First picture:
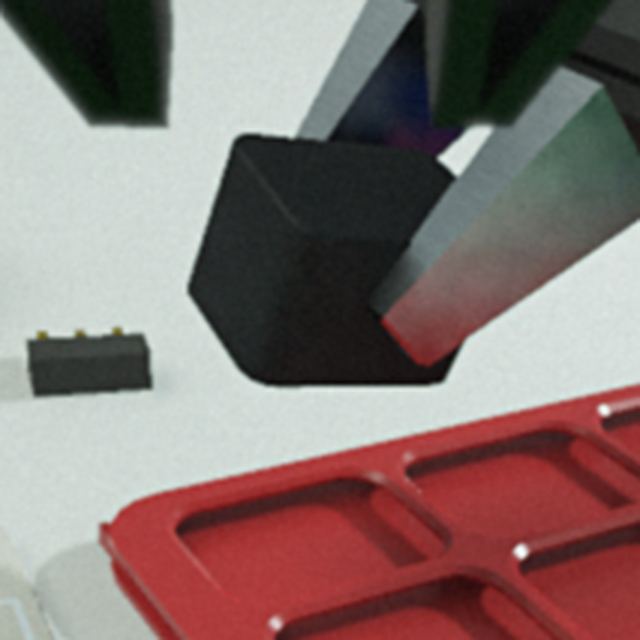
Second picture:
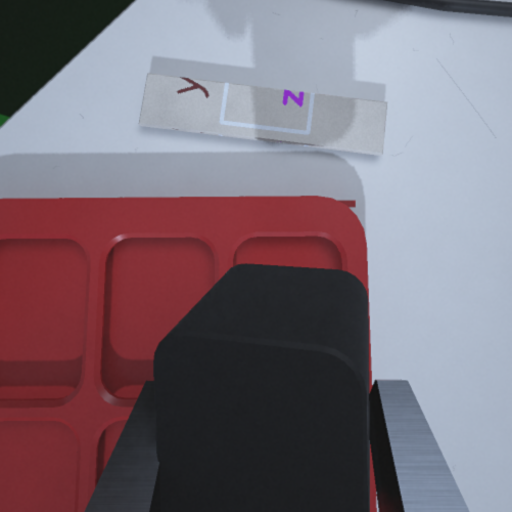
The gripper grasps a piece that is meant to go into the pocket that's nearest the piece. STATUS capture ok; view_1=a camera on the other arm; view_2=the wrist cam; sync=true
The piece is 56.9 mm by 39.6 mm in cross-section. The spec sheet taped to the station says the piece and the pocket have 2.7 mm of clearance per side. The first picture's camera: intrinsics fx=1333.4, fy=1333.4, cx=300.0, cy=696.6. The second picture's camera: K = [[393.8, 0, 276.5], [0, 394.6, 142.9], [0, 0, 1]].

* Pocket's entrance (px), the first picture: x=309, y=530
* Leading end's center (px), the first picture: x=318, y=335
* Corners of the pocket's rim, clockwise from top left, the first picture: x=160, y=513, x=367, y=465, x=460, y=546, x=242, y=606
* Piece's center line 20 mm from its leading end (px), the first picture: x=349, y=258
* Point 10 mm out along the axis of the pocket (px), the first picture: x=312, y=496
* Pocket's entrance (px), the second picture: x=288, y=316
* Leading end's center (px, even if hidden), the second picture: x=293, y=369
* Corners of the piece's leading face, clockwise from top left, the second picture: x=223, y=263, x=365, y=272, x=367, y=481, x=229, y=455
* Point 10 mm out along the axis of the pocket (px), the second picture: x=288, y=324
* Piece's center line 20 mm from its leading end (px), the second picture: x=276, y=425
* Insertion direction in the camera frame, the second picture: [0.00, 0.13, 0.99]
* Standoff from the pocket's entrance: 52.7 mm
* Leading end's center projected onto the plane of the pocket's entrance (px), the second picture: x=288, y=311
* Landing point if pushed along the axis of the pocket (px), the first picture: x=304, y=531
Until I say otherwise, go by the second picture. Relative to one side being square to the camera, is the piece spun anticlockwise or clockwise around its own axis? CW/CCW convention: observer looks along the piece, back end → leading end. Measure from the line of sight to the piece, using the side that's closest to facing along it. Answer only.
Anticlockwise
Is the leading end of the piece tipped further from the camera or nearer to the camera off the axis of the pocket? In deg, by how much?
10 deg nearer
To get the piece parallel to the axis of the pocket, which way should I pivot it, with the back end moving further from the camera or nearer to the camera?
Nearer
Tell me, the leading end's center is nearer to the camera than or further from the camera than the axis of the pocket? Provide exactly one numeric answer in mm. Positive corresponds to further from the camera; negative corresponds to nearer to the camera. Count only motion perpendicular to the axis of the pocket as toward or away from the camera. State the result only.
-1.7
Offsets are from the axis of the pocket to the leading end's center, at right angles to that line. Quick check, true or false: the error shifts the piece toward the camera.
True
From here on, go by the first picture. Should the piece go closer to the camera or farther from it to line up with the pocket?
Farther
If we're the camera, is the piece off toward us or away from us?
toward us
